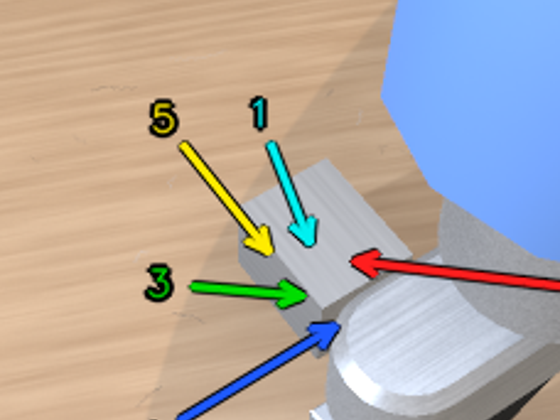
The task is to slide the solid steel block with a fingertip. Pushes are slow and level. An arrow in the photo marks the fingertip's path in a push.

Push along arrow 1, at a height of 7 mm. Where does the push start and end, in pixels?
From (271, 145) to (309, 242)

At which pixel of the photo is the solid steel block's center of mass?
(321, 258)

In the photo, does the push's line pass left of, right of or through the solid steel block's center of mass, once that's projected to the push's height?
Through it

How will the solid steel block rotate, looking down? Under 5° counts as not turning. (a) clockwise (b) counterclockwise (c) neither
c
